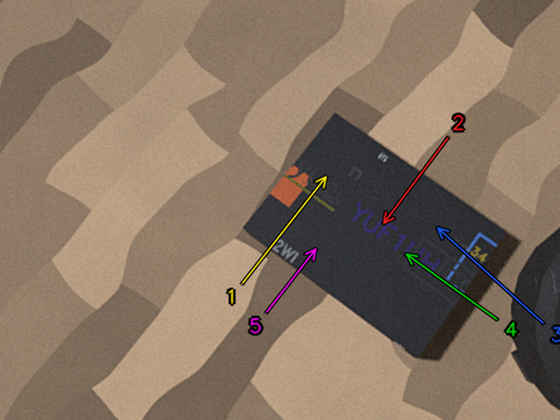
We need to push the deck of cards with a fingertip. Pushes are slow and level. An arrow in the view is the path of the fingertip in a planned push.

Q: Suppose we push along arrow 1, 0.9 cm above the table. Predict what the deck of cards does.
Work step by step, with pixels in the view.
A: The push goes from (242, 283) to (325, 177).
In the view, it goes mostly up.
The center of mass is at (374, 233).
The push's line passes left of the center of mass.
Pushing up, left of the center of mass, turns it clockwise.
Answer: It slides, and turns clockwise by about 40° (seen from above).
